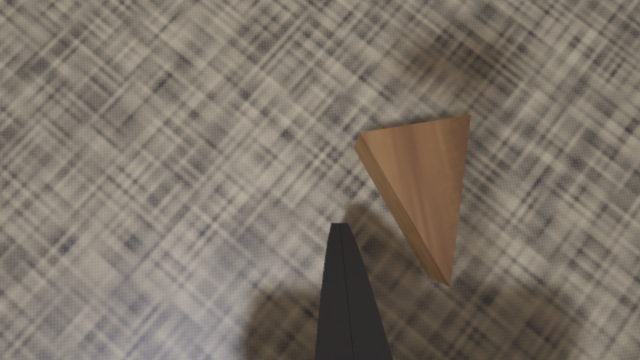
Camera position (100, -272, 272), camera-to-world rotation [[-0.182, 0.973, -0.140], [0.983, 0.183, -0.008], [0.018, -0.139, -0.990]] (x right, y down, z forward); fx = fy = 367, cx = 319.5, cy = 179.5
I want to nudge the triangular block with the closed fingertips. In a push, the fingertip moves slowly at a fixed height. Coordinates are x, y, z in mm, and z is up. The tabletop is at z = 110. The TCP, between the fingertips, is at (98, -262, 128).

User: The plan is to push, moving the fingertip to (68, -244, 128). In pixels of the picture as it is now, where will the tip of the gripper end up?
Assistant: (396, 165)

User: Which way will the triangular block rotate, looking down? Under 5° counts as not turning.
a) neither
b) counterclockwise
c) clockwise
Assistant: c

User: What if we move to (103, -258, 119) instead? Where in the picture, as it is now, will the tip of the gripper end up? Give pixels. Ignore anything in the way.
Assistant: (345, 243)

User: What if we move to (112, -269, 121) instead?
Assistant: (315, 262)
